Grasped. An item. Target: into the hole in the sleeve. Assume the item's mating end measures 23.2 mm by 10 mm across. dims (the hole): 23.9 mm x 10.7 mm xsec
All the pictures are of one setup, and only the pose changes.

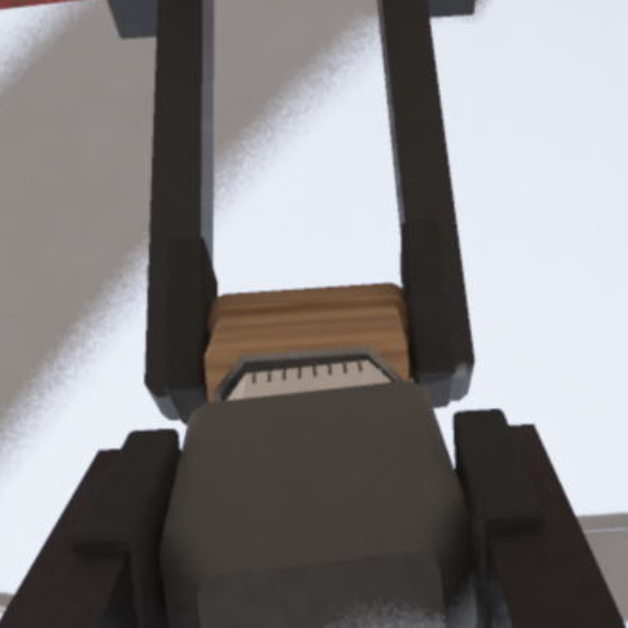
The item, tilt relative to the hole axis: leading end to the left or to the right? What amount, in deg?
left, 2°
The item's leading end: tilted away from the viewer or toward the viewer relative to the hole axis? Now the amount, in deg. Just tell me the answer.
toward, 1°
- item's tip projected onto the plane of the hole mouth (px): (310, 395)

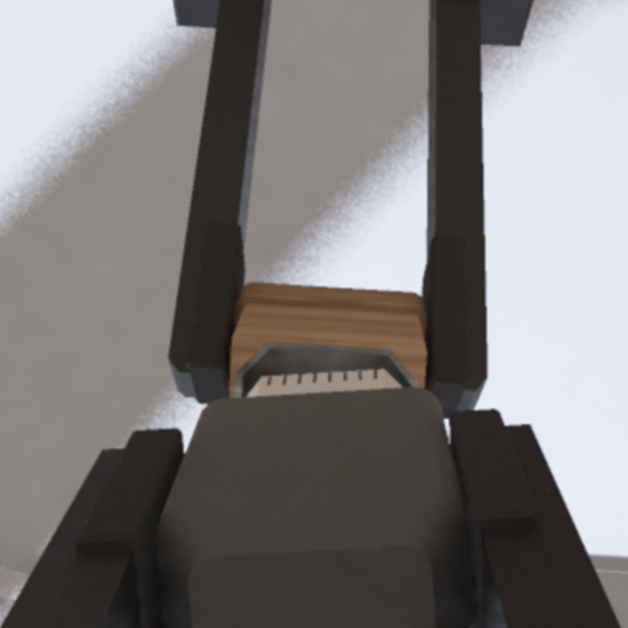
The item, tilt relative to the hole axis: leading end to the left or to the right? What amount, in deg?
0°
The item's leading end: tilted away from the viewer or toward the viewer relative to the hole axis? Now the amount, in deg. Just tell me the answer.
0°
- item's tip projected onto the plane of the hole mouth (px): (326, 389)
